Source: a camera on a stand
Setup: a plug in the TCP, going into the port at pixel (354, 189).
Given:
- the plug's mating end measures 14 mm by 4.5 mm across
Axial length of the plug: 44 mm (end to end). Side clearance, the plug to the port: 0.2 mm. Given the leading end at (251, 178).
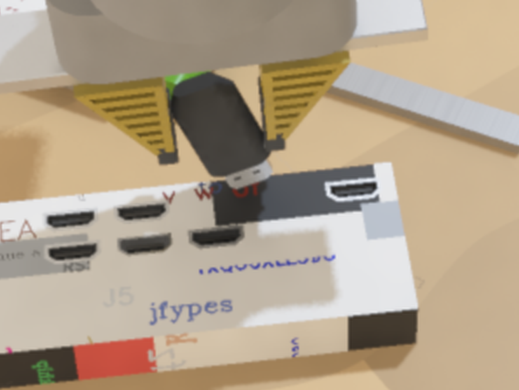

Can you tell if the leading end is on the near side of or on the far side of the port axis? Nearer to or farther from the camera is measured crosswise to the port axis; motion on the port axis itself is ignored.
Far side

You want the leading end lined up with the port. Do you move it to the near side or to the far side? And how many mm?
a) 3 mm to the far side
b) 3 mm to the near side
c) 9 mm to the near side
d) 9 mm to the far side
b

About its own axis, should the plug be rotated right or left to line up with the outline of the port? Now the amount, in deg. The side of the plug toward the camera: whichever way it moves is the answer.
0 deg

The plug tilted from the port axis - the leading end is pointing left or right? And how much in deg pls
Right, 20 deg

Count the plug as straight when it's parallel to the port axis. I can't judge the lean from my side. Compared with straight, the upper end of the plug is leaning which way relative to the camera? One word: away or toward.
away

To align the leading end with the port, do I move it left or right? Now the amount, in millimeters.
Right, 31 mm

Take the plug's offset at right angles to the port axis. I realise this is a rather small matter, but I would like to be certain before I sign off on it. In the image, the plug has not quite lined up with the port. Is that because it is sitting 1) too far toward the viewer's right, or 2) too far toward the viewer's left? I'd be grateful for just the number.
2

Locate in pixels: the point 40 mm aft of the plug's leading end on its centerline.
(199, 93)

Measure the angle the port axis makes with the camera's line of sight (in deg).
36 deg

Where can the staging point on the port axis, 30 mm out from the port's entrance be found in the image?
(354, 128)

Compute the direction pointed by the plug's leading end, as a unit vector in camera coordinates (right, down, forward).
[0.38, 0.68, 0.63]

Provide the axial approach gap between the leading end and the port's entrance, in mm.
3 mm

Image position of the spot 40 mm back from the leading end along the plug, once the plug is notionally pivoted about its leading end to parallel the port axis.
(247, 95)

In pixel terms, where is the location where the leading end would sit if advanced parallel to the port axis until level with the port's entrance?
(252, 183)
